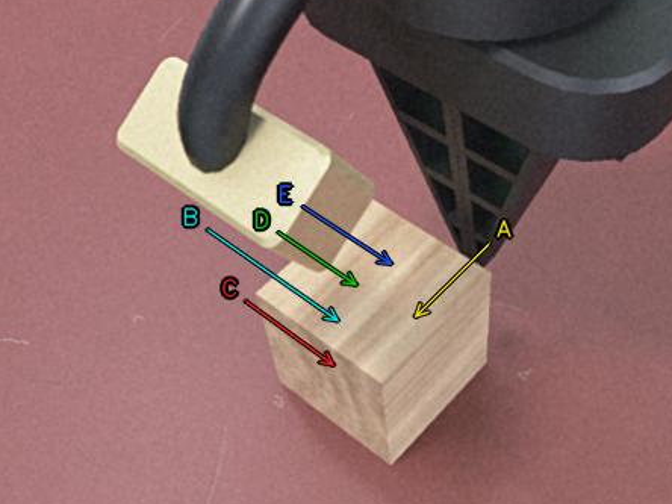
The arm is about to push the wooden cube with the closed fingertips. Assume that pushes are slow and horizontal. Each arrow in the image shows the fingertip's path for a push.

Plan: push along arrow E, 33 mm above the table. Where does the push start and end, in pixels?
From (302, 206) to (390, 263)

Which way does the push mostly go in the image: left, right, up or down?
right

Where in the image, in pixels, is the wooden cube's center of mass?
(379, 330)

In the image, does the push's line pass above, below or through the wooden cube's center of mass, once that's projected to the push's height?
Above it

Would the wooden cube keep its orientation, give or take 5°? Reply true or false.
false
